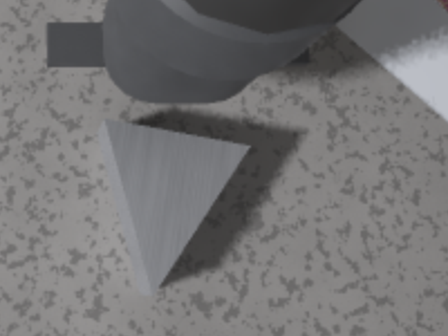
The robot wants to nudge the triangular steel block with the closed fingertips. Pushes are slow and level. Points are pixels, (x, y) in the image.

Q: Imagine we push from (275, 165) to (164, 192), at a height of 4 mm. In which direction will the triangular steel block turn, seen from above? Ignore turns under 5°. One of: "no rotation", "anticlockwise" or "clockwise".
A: anticlockwise
